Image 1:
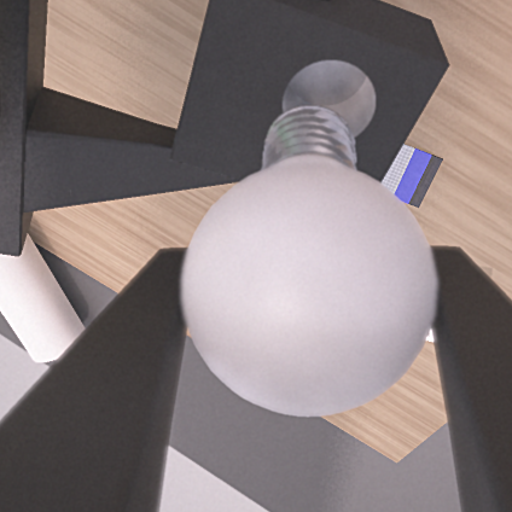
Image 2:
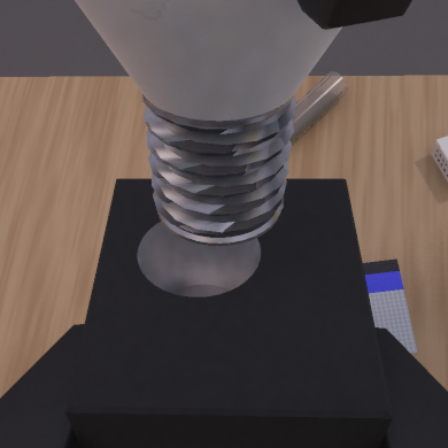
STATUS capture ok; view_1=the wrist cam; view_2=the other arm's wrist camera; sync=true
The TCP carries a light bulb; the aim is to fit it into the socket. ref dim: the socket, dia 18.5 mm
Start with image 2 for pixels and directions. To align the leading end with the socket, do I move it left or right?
Left

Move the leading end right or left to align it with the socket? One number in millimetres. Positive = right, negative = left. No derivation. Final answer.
-3

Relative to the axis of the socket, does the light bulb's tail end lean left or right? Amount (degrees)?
Right, 0.2 deg

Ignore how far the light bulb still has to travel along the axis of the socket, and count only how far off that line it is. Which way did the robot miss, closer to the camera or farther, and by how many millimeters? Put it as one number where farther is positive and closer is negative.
-3 mm

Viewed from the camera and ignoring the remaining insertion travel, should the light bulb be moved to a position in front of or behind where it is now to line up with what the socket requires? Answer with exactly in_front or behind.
behind
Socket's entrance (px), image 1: (328, 105)
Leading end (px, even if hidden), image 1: (309, 143)
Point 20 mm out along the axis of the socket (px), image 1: (332, 161)
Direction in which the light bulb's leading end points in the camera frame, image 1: [0.06, -0.70, 0.71]
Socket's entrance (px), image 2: (199, 251)
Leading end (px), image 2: (219, 205)
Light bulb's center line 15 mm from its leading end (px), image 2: (219, 94)
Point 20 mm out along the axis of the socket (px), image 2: (193, 128)
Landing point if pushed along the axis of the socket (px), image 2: (219, 265)
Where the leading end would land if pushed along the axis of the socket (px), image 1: (309, 114)
